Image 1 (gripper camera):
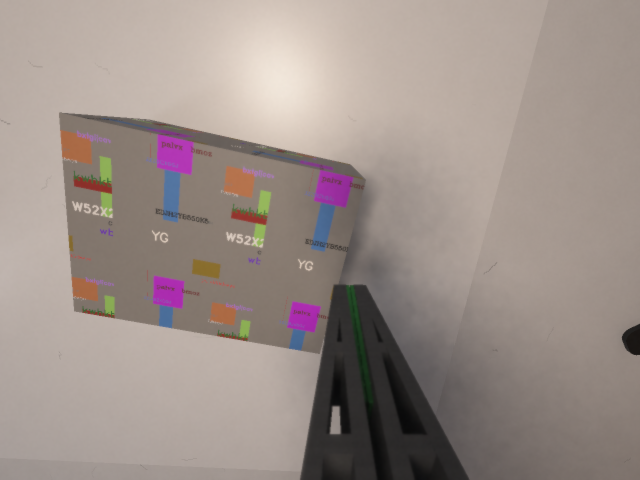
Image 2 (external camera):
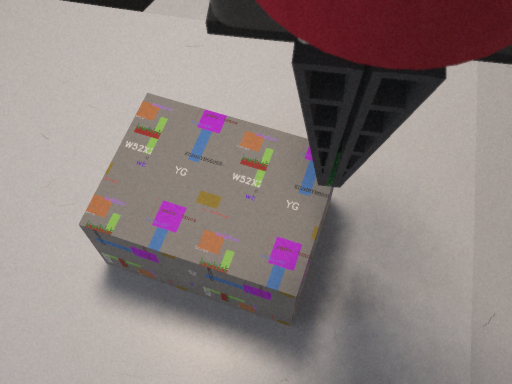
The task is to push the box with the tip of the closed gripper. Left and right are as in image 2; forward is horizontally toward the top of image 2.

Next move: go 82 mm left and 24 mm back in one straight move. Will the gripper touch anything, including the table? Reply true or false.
false
